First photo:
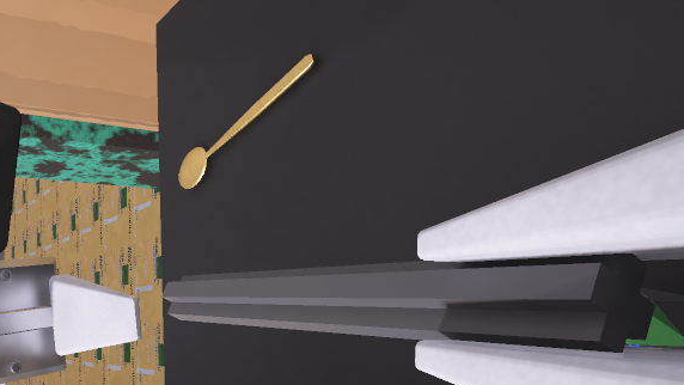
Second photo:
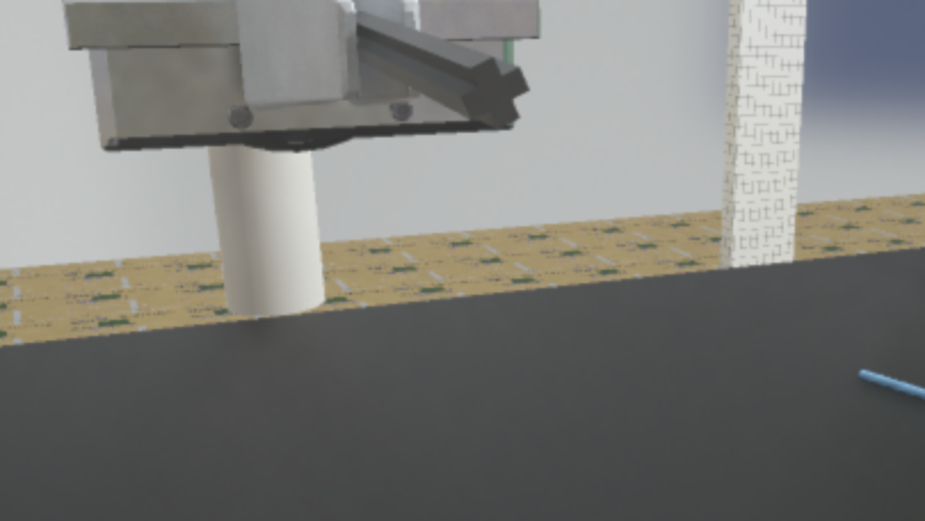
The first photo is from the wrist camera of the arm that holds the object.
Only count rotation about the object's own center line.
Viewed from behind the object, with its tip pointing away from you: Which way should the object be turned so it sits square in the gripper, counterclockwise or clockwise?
counterclockwise
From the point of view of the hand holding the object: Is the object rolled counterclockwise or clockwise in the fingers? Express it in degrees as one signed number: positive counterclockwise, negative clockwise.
-23
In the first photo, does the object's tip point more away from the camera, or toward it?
away
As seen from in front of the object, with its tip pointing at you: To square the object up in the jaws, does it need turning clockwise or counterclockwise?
clockwise
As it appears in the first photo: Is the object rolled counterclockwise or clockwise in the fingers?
clockwise
